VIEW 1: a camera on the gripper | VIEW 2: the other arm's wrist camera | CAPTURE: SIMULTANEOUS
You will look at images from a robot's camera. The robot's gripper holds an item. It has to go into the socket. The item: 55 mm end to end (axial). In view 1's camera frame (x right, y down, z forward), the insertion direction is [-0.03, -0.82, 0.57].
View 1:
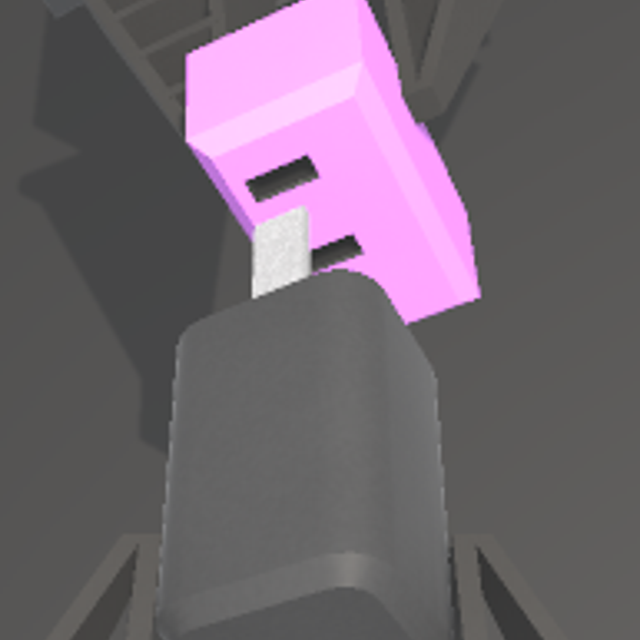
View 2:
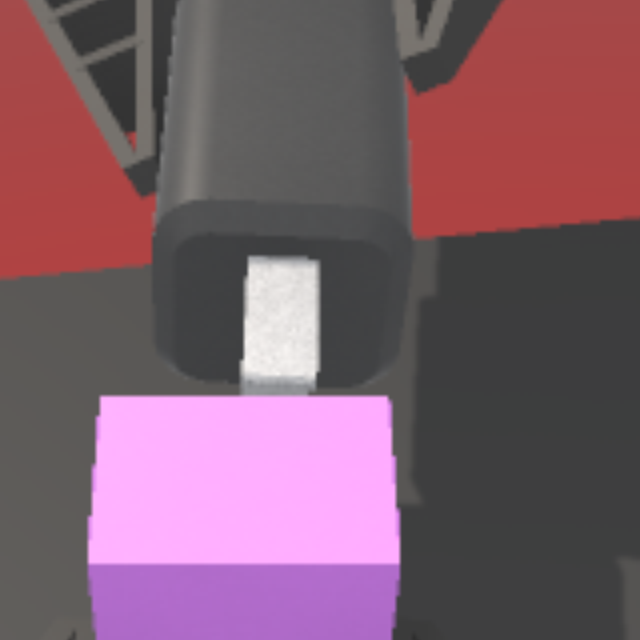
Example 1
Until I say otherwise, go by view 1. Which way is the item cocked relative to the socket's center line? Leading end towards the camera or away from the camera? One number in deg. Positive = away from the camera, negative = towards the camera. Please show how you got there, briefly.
If it were straight, the item would be seen about 41° from end-on
It's seen about 41° from end-on
Its back end leans 41 - 41 = 0°
Answer: 0

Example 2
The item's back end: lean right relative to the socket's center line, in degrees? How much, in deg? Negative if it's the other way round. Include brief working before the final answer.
Leading end at [308, 257]
50 mm back along its center line: [307, 611]
If it were straight, that would be at [326, 611]
The difference has a component of 18.5 px left
At about 10.54 px/mm, that's 18.5 / 10.54 = 1.8 mm
Its back end leans asin(1.8 / 50) = 2° that way, so its leading end points right
Answer: -2

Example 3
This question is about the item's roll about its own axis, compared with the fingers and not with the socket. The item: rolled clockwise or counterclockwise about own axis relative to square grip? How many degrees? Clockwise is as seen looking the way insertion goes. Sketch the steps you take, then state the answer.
Across its leading end, its midline runs from [284, 266] to [332, 247]
Square in the fingers, that would run from [281, 257] to [335, 257]
So it's rolled about 27° counterclockwise
Answer: counterclockwise, 27 degrees
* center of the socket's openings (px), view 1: [305, 218]
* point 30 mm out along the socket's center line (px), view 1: [315, 402]
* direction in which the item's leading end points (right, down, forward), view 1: [0.00, -0.82, 0.57]
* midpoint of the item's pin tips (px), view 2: [275, 437]
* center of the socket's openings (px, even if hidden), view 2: [278, 503]
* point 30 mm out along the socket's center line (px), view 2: [275, 271]
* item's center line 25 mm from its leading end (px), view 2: [281, 248]
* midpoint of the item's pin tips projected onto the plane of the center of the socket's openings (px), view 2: [276, 500]
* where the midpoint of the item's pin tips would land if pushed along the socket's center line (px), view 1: [306, 215]
